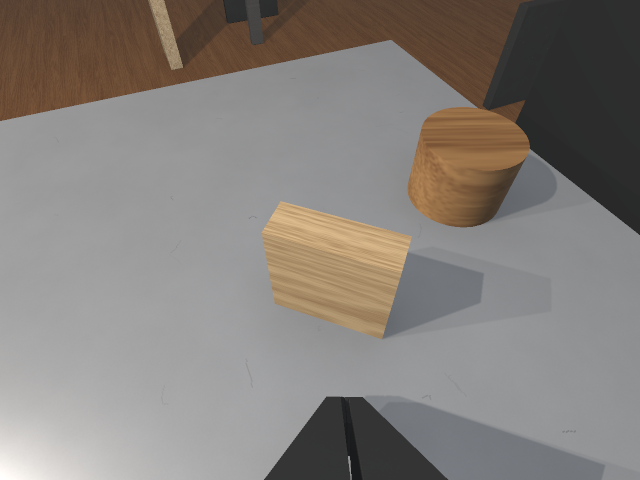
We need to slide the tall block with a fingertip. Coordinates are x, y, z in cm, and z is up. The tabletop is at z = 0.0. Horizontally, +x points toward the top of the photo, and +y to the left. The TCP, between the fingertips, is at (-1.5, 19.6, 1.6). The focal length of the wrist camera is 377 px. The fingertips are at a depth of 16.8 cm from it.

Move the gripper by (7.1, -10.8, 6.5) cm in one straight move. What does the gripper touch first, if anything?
Nothing
